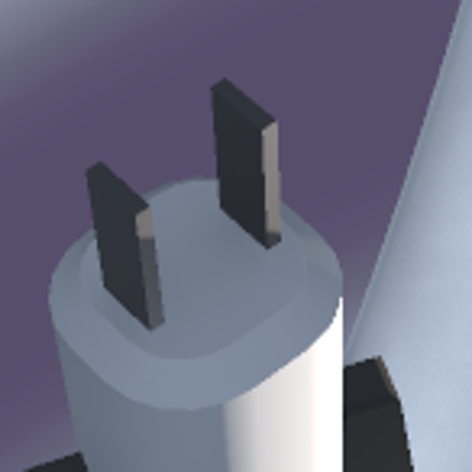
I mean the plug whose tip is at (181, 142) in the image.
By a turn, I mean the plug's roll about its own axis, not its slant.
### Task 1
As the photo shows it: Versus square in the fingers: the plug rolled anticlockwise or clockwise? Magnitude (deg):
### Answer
20° anticlockwise

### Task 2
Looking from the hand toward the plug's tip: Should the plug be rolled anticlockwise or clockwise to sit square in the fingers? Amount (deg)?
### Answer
20° anticlockwise

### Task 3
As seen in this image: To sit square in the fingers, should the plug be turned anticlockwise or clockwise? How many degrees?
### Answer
20° clockwise

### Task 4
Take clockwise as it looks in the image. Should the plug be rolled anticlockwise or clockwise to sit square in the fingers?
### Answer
Clockwise
